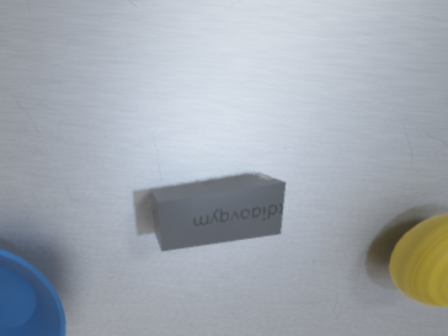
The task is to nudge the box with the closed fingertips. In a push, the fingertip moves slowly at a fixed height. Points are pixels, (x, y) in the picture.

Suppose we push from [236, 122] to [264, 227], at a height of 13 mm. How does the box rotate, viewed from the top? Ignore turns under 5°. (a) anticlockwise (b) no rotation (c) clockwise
c

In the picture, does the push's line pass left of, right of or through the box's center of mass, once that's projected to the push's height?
Right of it

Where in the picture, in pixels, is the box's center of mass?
[211, 210]

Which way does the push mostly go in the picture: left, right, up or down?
down
